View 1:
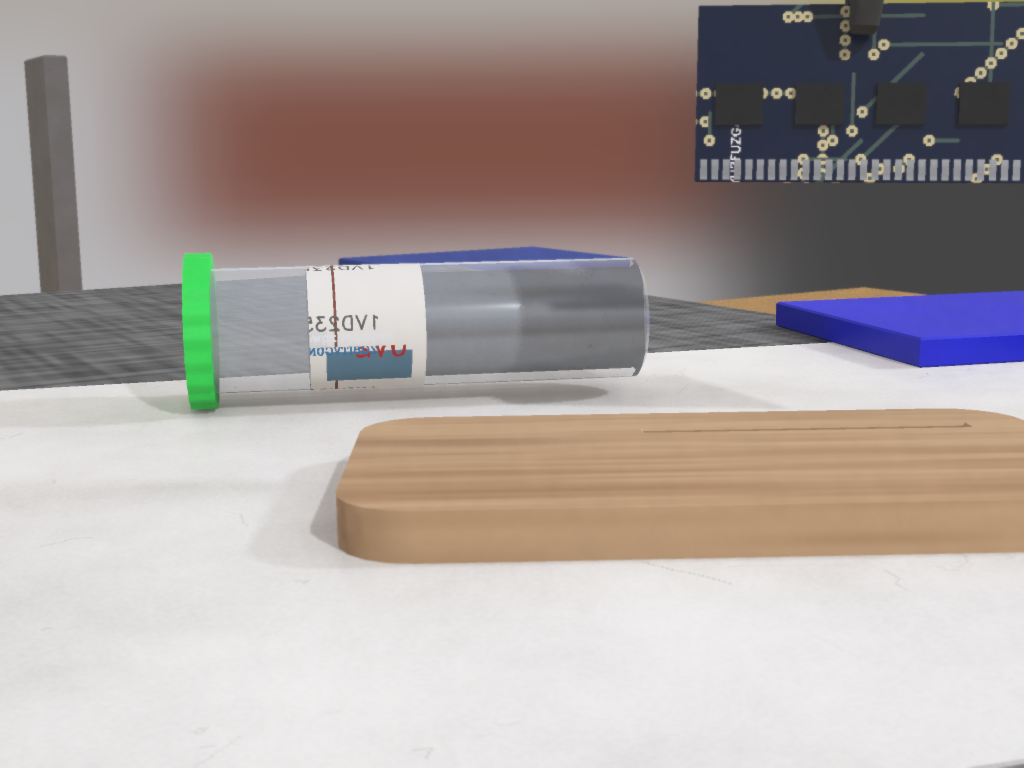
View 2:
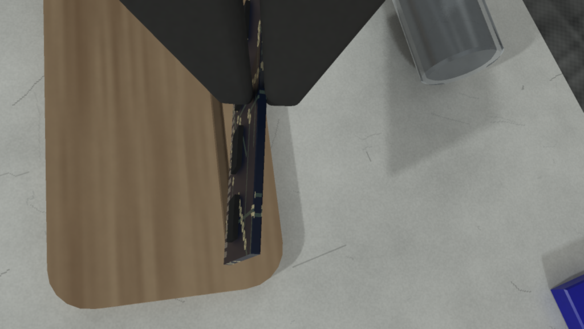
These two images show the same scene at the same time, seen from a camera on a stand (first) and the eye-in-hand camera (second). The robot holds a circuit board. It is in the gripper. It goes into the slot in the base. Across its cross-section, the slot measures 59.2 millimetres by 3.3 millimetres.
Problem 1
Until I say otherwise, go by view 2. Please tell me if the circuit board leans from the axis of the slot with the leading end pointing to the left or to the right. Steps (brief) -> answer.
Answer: Leading end at (234, 138)
30 mm back along its center line: (261, 89)
If it were straight, that would be at (246, 85)
The difference has a component of 15.9 px to the right
At about 5.67 px/mm, that's 15.9 / 5.67 = 2.8 mm
Its top leans asin(2.8 / 30) = 5° that way, so its leading end points to the left
Answer: left
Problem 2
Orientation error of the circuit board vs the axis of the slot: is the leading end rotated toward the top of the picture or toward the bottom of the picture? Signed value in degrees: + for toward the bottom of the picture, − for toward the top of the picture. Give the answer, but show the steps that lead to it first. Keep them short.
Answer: Leading end at (234, 138)
30 mm back along its center line: (261, 89)
If it were straight, that would be at (246, 85)
The difference has a component of 2.3 px toward the bottom of the picture
At about 5.25 px/mm, that's 2.3 / 5.25 = 0.4 mm
Its top leans asin(0.4 / 30) = 1° that way, so its leading end points toward the top of the picture
Answer: -1
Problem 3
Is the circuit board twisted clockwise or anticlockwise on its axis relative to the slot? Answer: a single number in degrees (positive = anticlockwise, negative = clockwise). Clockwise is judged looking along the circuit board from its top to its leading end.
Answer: -9
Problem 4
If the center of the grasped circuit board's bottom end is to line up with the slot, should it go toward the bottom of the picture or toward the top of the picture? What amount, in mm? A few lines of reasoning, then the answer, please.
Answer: Leading end at (234, 138), slot at (223, 156)
Gap along the axis ≈ 44.3 mm
Pushed straight in, it lands at (224, 182)
Its miss has a component of 25.0 px toward the bottom of the picture
Scale that way ≈ 3.05 px/mm
Offset = 25.0 / 3.05 = 8.2 mm
Answer: up, 8.2 mm
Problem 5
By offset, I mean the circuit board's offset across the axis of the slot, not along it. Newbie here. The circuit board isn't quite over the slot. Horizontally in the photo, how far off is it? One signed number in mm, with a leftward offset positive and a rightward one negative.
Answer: -0.8 mm
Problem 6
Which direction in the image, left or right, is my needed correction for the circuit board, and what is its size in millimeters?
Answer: Left, 0.8 mm
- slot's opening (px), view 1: (805, 427)
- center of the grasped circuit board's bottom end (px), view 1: (858, 182)
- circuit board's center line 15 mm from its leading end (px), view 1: (860, 96)
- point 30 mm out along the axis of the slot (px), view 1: (809, 263)
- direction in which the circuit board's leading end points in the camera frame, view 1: [-0.01, 1.00, 0.08]
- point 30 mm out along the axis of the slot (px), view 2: (228, 125)
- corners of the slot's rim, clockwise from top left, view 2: (209, 72), (219, 71), (238, 249), (227, 250)
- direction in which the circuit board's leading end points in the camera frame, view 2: [-0.26, 0.25, 0.93]
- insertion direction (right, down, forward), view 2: [-0.17, 0.26, 0.95]
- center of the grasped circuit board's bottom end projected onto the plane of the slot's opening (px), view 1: (850, 426)
